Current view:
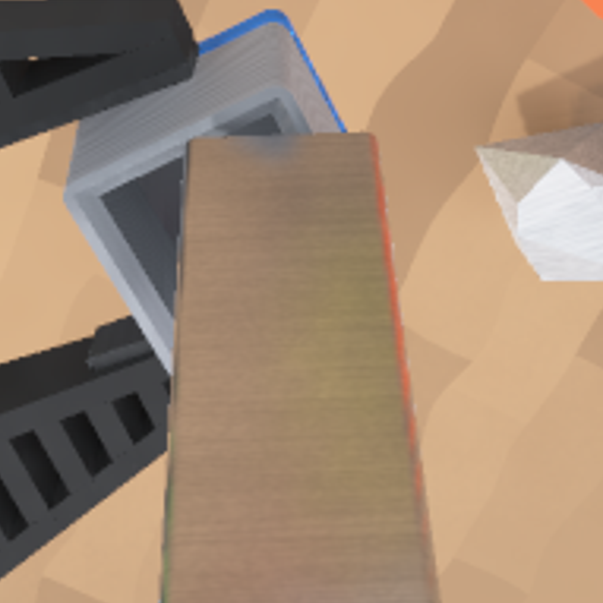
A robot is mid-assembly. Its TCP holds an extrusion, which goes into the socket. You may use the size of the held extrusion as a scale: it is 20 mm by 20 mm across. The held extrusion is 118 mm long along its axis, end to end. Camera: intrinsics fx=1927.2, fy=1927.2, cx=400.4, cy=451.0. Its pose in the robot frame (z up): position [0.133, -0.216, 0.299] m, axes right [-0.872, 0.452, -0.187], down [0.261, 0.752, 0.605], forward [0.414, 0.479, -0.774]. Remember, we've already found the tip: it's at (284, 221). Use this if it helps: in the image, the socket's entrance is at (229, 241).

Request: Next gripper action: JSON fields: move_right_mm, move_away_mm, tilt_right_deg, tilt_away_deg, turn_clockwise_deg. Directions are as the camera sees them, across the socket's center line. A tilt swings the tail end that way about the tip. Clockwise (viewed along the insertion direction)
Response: {"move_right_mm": -5.9, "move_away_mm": 3.2, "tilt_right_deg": 0, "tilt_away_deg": -4, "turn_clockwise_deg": -25}
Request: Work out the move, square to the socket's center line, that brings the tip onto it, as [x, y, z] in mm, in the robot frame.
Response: [6.4, 0.0, 1.9]
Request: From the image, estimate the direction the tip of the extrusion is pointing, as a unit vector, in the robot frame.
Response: [0.26, -0.06, -0.97]
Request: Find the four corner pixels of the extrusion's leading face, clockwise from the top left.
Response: (182, 138), (378, 131), (380, 300), (195, 308)
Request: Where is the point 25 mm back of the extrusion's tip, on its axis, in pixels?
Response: (289, 344)
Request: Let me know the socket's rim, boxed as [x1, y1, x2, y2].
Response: [97, 119, 358, 356]
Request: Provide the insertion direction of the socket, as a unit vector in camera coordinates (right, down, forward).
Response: [-0.07, -0.51, 0.86]
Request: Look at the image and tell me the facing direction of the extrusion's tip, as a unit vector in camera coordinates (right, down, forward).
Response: [-0.07, -0.56, 0.83]
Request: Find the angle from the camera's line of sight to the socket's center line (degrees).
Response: 24.1
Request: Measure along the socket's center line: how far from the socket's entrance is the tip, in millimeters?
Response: 2 mm
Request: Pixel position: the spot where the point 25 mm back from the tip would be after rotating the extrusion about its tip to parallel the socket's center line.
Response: (290, 328)
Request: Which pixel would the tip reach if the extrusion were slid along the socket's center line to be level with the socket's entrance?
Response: (284, 213)
